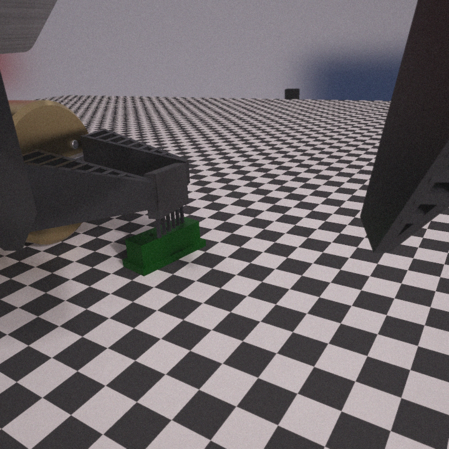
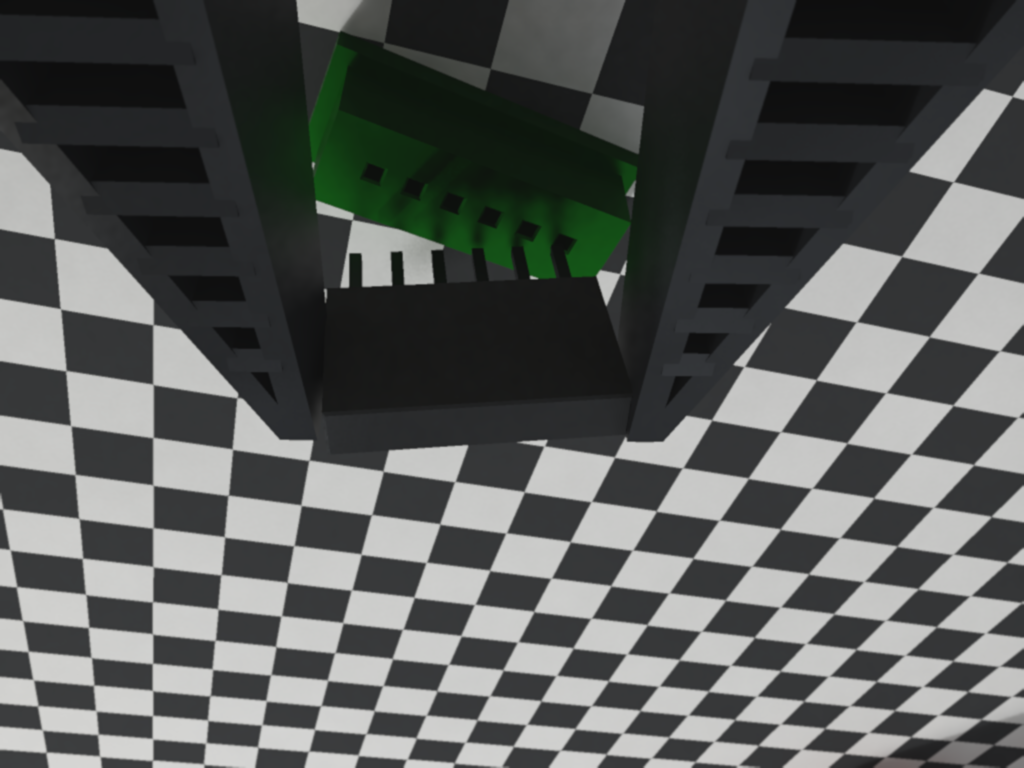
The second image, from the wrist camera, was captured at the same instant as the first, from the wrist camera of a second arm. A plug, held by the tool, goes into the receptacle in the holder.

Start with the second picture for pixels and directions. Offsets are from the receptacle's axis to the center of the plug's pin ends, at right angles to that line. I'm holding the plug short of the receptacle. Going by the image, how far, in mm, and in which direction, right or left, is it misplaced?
1.8 mm, left
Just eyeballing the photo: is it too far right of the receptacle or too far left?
It's too far left.
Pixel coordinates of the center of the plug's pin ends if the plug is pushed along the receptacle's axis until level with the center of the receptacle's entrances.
(457, 247)
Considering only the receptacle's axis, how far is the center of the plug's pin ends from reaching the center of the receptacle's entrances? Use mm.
1.4 mm
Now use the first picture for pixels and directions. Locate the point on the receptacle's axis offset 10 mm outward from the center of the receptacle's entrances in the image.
(161, 211)
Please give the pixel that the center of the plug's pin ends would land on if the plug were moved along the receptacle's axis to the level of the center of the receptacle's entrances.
(171, 232)
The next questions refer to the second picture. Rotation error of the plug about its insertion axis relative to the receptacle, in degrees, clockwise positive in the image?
-22.7
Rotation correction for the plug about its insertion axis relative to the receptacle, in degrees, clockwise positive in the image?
+22.7
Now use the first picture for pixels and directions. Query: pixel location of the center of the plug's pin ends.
(171, 229)
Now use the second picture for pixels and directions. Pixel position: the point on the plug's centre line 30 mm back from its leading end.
(480, 420)
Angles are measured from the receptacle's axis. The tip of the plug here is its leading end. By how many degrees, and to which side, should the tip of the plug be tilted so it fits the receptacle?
5.3° to the right
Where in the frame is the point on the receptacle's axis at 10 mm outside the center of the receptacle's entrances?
(471, 259)
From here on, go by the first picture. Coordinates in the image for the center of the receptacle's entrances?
(163, 229)
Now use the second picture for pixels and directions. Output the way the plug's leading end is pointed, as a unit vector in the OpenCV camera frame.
[-0.13, -0.67, 0.73]
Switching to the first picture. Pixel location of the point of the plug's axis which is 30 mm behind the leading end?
(166, 169)
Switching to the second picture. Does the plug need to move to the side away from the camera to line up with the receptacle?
No
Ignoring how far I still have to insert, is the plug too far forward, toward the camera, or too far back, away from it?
It's too far back.
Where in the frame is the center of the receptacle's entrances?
(472, 210)
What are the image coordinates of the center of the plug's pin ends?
(457, 253)
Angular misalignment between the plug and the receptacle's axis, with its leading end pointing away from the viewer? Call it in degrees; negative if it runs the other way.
2.3
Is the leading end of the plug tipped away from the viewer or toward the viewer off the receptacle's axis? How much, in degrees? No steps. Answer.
away, 2.3°
